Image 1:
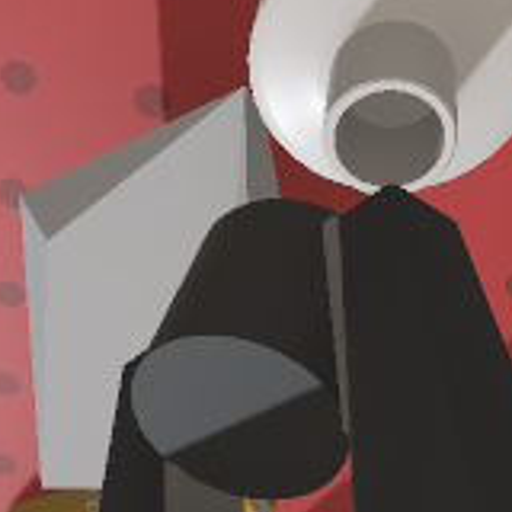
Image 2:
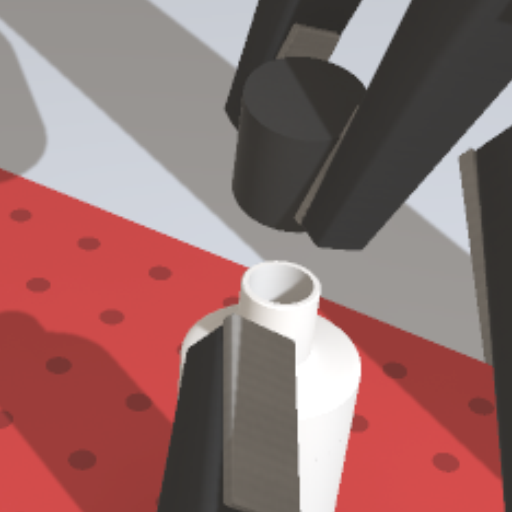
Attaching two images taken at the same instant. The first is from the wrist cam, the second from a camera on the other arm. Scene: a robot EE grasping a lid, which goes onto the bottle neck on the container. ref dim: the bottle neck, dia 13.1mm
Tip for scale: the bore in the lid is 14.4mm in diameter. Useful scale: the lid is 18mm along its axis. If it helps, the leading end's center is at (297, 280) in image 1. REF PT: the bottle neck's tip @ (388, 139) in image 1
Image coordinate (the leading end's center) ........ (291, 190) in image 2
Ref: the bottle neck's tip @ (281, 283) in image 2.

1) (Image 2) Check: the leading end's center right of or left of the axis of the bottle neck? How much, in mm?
Left, 0.4 mm

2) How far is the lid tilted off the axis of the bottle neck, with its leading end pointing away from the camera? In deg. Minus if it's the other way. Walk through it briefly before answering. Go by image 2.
If it were straight, the lid would be seen about 58° from end-on
It's seen about 46° from end-on
Its rear end leans 58 - 46 = 12° towards the camera, so its leading end points away from the camera
Answer: 12

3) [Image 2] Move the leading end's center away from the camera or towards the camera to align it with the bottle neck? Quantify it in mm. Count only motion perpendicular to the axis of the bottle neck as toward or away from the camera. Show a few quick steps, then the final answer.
Image 2: leading end at (291, 190), bottle neck at (281, 283)
Image 1: leading end at (297, 280), bottle neck at (388, 139)
Let g be the gap along the axis, d the offset away from image 2's camera, and s the offset to the right in image 2
s ≈ -0.4 mm
In image 2 it looks 13.7 mm out along the axis: 0.8 g + 0.6 d = 13.7
In image 1 it looks -7.2 mm across the axis (right is positive): 0.97 d + 0.23 s = -7.2
Solving: g = 22.6 mm, d = -7.3 mm
Answer: Away, 7.3 mm
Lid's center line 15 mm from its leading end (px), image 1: (247, 398)
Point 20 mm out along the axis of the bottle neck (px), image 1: (383, 254)
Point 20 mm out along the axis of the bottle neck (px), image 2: (295, 179)
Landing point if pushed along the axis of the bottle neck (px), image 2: (275, 310)
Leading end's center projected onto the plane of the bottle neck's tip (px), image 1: (314, 150)
